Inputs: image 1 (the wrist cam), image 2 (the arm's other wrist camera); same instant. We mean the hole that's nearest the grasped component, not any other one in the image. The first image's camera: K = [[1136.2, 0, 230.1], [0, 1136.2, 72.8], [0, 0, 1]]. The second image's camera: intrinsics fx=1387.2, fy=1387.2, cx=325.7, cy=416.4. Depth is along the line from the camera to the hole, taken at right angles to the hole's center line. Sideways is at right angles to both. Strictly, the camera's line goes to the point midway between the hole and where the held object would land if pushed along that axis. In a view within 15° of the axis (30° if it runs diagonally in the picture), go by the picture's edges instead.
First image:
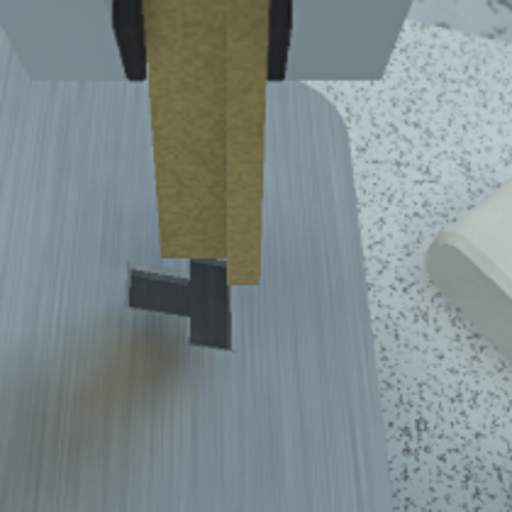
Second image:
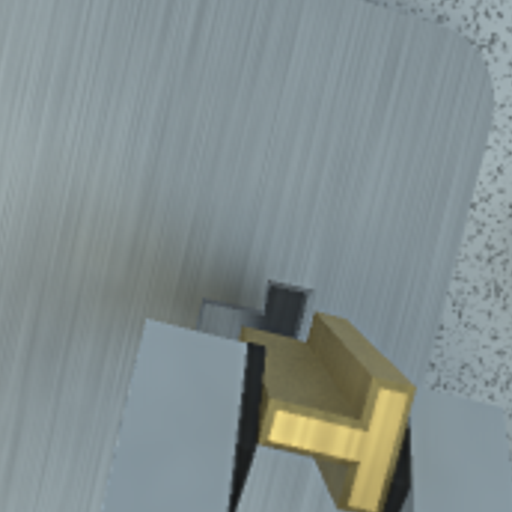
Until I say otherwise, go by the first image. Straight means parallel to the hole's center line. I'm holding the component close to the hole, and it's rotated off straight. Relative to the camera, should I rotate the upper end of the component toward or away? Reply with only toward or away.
away
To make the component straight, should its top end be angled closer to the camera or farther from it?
It should be angled farther from the camera.
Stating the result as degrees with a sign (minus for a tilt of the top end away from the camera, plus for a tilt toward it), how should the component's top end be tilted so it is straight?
-6°
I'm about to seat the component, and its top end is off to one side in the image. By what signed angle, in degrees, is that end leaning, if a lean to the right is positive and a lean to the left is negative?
-16°
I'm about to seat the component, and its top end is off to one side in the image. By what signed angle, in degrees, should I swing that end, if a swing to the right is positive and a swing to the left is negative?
16°
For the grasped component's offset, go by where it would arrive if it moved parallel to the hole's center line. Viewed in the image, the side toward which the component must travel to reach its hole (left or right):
Left
